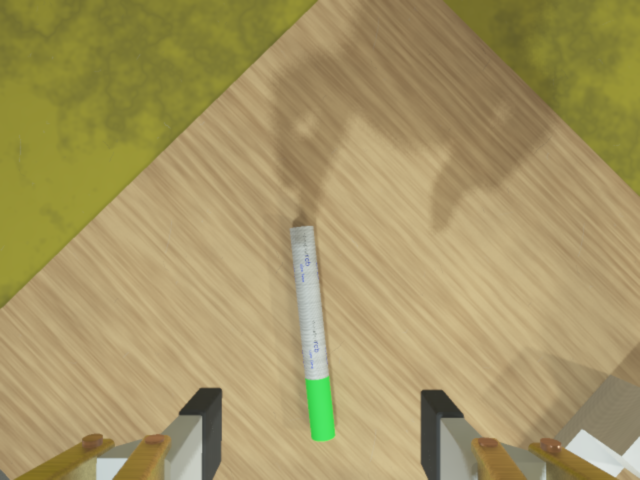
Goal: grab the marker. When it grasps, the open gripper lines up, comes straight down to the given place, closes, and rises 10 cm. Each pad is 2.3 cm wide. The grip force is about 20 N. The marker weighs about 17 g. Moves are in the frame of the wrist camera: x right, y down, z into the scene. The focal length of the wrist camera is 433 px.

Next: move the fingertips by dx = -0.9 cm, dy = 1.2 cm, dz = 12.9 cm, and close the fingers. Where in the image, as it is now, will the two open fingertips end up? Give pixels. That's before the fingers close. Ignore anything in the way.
(253, 357) and (359, 358)

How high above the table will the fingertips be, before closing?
2.1 cm

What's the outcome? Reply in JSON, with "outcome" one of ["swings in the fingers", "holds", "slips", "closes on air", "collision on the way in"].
{"outcome": "closes on air"}

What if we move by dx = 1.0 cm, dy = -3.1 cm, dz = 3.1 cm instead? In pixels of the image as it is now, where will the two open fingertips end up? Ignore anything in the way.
(263, 317) and (428, 319)

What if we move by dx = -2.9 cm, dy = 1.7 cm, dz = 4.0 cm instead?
(177, 425) and (333, 427)

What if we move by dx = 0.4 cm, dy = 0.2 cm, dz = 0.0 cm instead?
(232, 430) and (430, 432)

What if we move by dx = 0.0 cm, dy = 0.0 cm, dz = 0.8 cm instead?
(227, 415) and (414, 417)
